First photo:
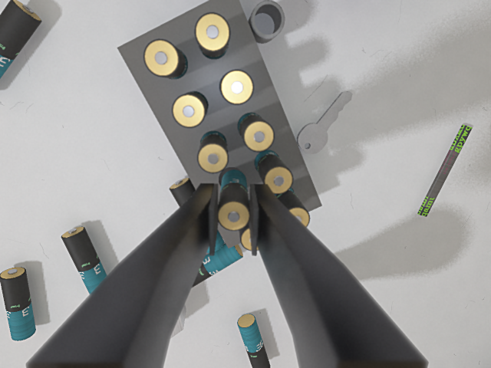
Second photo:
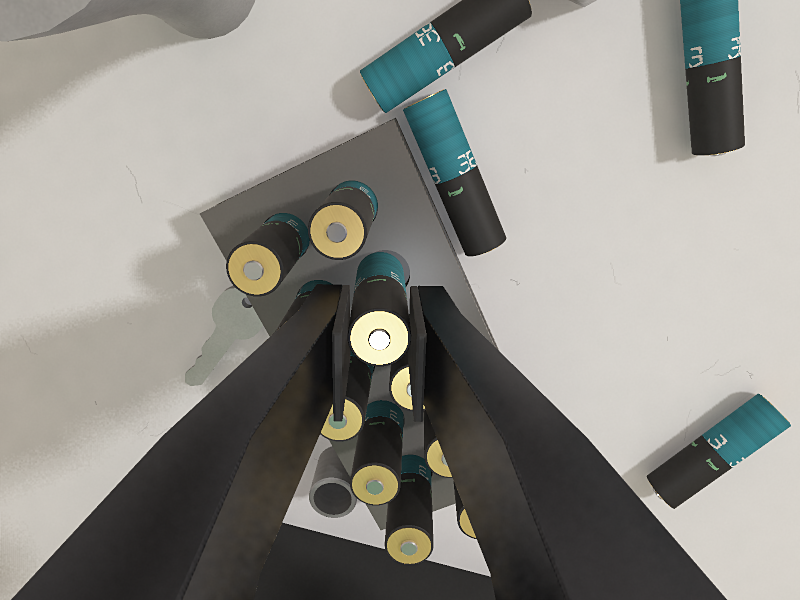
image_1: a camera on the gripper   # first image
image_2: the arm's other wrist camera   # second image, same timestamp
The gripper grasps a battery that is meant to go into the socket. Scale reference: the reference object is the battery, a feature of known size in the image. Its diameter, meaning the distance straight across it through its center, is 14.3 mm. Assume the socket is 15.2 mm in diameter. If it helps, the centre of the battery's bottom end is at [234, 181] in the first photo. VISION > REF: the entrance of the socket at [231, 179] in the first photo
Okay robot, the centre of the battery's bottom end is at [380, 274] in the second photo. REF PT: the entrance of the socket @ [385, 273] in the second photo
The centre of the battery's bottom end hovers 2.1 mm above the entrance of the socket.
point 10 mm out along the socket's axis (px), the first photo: [232, 184]
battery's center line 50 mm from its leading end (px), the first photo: [233, 216]
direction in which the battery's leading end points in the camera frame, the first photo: [-0.03, -0.33, 0.94]
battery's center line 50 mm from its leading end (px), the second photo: [379, 338]
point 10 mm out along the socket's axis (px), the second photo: [383, 283]
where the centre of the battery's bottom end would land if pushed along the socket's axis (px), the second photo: [380, 272]
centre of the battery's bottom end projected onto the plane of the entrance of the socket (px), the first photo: [234, 180]
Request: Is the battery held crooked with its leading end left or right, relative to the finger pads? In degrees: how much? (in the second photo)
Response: 0.0°
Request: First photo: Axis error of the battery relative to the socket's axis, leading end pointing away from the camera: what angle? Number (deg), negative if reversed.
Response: 0.5
